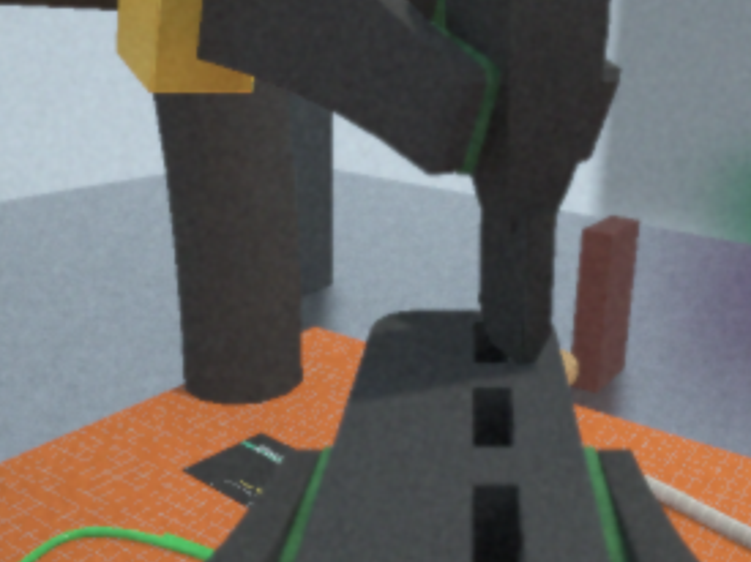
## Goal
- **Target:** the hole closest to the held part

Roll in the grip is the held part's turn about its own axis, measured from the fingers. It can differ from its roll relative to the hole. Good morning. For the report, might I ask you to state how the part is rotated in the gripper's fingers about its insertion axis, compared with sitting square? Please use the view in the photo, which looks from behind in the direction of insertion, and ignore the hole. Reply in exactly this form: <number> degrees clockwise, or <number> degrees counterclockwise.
15.3 degrees clockwise
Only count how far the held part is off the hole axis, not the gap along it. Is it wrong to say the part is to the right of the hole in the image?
No
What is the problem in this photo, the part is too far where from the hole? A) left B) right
B
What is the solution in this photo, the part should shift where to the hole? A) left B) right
A
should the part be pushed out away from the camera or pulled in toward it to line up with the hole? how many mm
pushed out away from the camera, 4 mm
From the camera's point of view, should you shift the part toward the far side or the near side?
The far side
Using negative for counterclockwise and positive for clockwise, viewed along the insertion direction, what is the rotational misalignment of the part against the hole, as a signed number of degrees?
-24.4°
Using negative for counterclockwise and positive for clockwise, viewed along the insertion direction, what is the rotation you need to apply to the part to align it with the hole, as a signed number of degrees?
+24.4°
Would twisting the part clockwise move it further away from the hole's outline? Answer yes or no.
No
